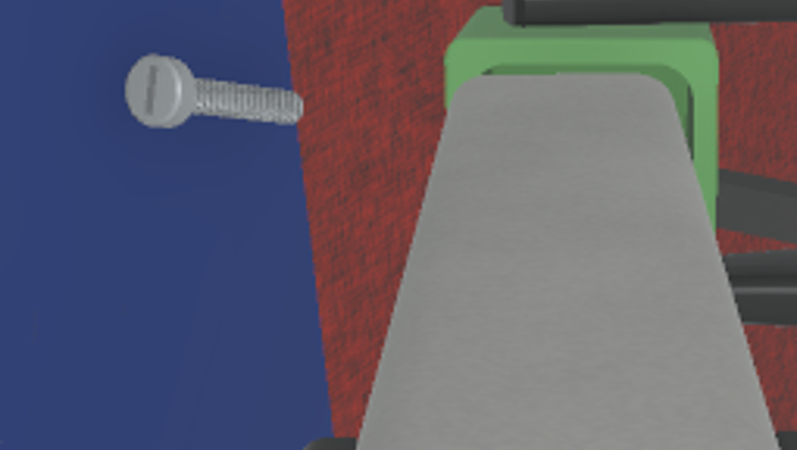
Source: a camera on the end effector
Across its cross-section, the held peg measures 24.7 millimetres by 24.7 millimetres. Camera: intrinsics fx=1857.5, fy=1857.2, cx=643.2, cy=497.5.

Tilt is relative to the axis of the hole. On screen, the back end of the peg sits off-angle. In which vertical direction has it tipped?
Down
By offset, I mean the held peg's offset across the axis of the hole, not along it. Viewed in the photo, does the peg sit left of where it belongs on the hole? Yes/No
Yes
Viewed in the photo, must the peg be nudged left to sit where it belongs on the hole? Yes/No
No
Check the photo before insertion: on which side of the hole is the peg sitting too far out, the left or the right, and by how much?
The left, 2.0 mm
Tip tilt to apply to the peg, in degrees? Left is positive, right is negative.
-2°
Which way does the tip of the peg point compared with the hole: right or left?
Left
